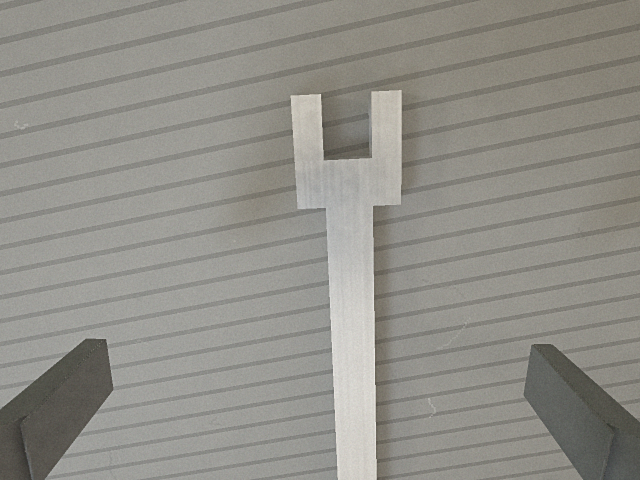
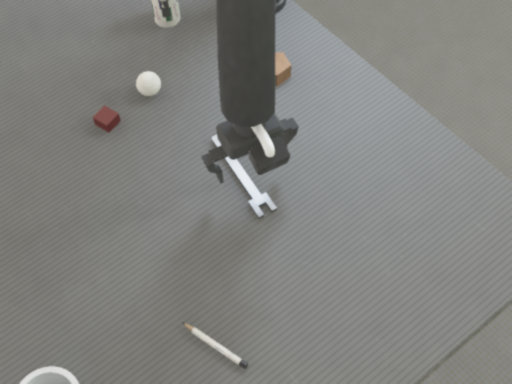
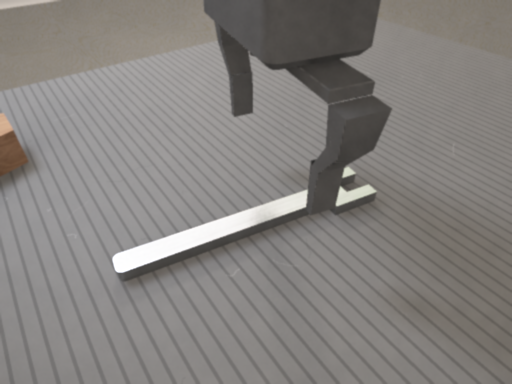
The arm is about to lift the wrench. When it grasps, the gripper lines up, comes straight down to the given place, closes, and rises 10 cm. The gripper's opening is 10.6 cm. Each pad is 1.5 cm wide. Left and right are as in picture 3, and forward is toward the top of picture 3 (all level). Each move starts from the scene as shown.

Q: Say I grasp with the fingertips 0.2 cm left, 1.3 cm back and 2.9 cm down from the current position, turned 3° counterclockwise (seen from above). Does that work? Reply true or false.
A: false

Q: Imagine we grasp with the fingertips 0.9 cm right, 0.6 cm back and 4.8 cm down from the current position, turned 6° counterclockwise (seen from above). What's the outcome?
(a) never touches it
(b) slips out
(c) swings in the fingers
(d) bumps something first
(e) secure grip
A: d

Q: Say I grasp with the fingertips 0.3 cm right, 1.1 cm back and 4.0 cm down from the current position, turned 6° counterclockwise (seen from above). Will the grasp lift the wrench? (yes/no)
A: yes

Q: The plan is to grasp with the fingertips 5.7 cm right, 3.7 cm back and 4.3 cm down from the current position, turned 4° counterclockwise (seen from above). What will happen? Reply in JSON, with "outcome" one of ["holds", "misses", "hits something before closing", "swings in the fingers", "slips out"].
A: {"outcome": "hits something before closing"}

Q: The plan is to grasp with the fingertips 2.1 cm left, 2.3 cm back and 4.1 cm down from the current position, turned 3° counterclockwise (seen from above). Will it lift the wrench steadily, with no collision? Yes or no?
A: Yes

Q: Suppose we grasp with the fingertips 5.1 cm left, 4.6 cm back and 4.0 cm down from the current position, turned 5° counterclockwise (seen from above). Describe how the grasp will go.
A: It's held firmly, and lifts cleanly.
